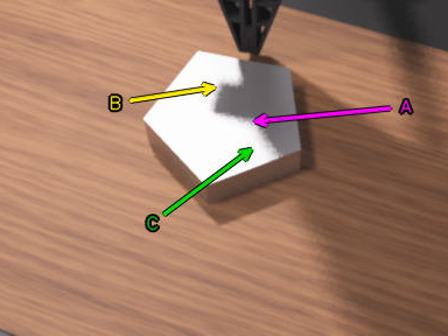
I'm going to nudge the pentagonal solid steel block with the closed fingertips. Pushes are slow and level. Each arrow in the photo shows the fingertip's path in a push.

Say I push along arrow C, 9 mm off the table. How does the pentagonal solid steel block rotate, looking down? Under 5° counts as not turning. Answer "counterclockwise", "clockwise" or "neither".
counterclockwise
